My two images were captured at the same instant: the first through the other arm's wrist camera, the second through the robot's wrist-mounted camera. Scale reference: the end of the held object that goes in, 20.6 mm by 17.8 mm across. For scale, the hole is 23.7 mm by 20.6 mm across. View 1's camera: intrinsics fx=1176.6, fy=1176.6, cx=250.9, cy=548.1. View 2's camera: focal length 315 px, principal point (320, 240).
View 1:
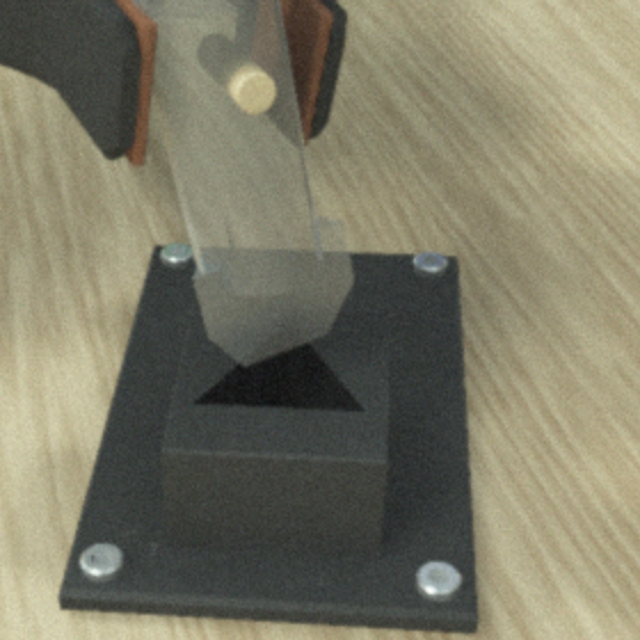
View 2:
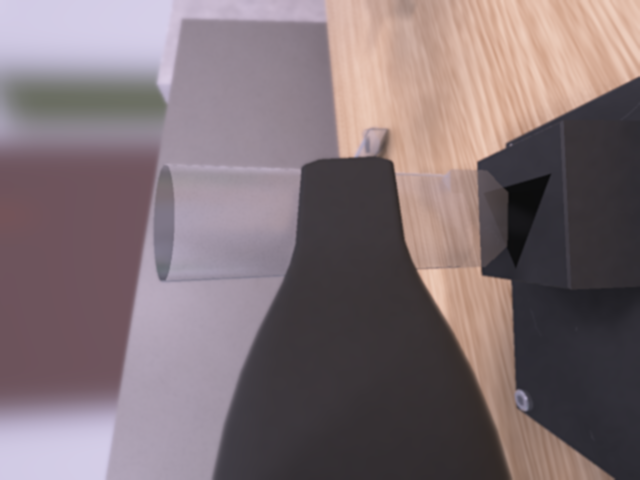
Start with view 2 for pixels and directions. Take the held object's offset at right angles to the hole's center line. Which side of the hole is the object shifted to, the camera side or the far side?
The camera side, 1.1 mm.
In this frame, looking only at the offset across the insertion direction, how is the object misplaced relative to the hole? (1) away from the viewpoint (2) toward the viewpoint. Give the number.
2
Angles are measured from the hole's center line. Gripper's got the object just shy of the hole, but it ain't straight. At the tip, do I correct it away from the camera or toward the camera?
Toward
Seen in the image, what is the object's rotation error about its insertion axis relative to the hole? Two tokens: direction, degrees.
anticlockwise 26.2
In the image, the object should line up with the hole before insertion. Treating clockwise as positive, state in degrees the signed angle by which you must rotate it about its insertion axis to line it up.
+26.2°
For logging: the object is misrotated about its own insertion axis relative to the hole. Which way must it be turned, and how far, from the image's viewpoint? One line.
clockwise 26.2 degrees
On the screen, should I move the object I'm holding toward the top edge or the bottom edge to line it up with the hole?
top
